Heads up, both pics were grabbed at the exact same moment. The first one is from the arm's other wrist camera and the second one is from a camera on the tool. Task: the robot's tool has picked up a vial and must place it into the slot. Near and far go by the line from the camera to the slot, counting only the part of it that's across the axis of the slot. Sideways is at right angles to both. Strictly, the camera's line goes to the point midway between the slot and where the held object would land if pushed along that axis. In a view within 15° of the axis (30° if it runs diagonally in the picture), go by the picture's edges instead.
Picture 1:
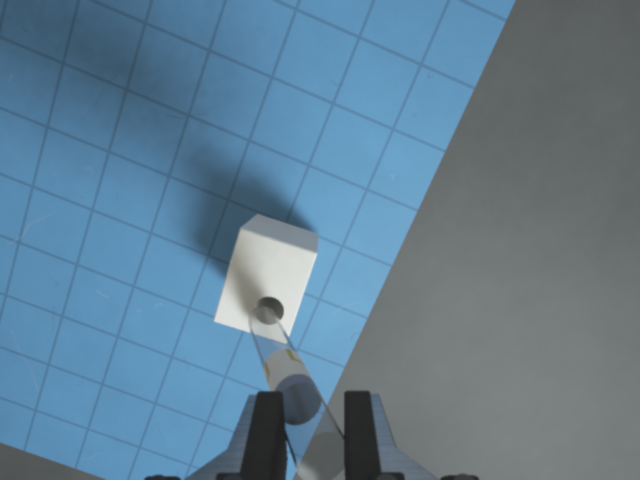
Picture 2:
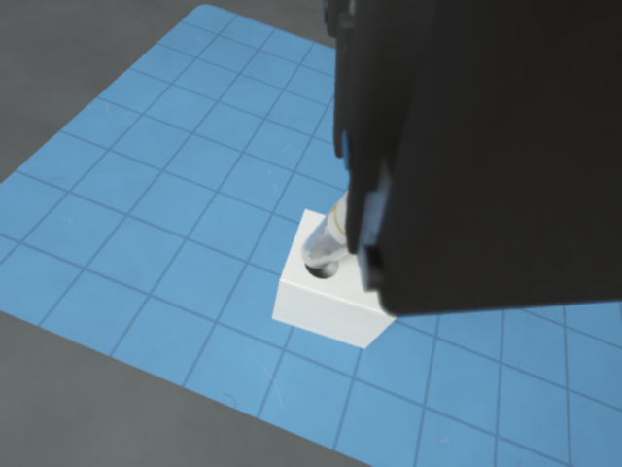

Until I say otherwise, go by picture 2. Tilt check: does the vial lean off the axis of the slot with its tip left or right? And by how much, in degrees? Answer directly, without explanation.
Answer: Left, 8°
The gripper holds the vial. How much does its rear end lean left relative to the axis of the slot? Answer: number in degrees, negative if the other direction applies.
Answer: -8
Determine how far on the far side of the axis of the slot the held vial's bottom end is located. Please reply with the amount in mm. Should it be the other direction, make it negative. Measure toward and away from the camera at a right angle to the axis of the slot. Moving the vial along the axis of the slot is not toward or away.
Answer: 1
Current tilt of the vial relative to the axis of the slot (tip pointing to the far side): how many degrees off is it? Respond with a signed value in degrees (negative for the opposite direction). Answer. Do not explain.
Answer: 17
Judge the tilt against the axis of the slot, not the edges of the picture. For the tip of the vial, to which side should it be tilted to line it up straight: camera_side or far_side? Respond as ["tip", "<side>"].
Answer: ["tip", "camera_side"]
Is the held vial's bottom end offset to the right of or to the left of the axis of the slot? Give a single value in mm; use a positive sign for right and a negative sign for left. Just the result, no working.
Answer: -3
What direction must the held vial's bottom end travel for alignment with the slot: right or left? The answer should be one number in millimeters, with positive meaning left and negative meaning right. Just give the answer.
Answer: -3
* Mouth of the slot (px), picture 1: (269, 310)
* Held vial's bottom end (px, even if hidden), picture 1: (262, 320)
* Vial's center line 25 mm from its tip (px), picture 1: (272, 342)
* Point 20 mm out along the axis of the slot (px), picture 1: (262, 328)
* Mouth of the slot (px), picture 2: (321, 263)
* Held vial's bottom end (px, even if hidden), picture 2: (317, 252)
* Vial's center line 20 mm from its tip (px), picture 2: (328, 241)
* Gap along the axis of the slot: 5 mm
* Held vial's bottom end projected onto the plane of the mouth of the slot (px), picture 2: (315, 257)
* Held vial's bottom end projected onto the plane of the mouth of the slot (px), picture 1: (263, 316)
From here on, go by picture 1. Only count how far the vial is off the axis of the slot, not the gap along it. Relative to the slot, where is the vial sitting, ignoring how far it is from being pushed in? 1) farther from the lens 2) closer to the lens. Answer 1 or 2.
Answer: 1
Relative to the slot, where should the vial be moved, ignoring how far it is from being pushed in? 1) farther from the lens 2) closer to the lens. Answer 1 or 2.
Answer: 2
